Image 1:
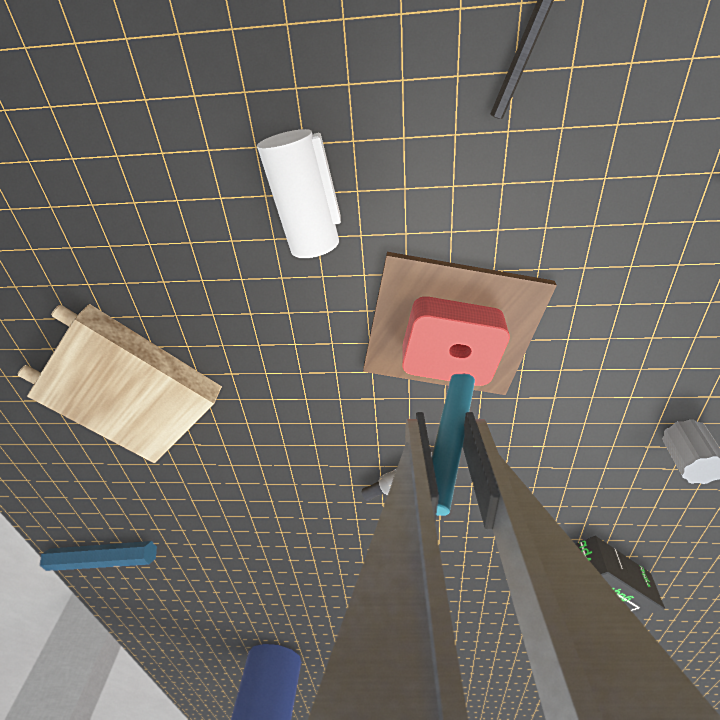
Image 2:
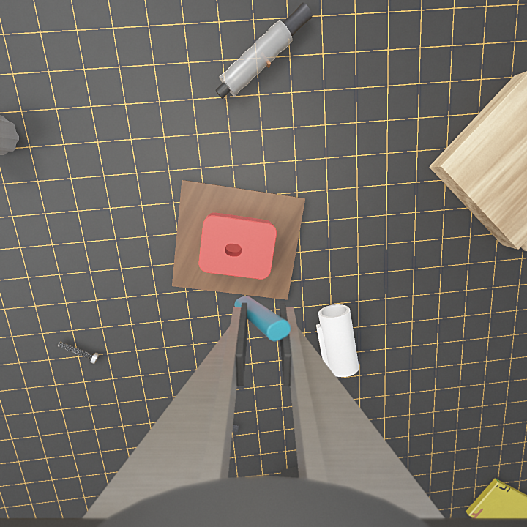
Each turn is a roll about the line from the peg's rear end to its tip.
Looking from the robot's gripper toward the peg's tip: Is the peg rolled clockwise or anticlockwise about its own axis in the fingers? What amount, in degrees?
22 degrees anticlockwise
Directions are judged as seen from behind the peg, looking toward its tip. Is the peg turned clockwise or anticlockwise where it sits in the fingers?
anticlockwise
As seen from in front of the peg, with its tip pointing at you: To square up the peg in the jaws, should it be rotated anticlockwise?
yes
